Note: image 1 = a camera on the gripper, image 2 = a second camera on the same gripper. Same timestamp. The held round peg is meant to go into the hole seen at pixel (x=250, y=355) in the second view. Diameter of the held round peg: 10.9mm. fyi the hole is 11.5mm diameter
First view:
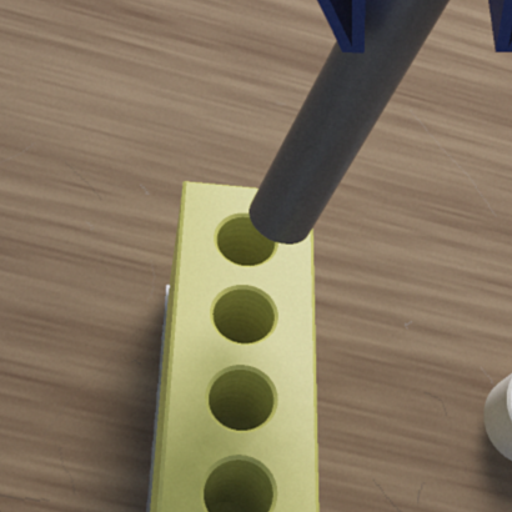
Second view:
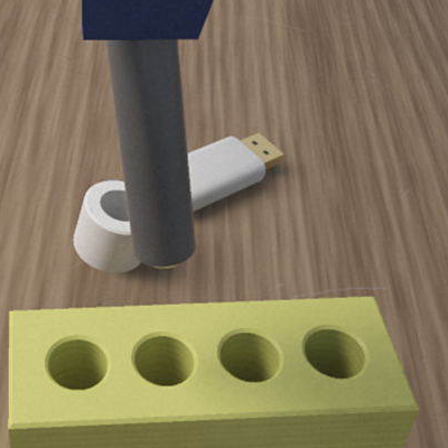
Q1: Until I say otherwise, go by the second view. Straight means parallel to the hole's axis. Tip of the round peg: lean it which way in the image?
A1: Left
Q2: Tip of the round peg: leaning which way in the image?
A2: Right
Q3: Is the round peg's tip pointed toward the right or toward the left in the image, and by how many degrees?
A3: Toward the right, 10°
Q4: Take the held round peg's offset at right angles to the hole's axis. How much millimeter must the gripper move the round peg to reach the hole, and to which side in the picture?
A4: 18 mm to the right
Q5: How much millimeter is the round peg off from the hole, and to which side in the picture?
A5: 18 mm to the left
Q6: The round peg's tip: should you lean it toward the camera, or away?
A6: away
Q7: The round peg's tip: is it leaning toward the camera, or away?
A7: toward
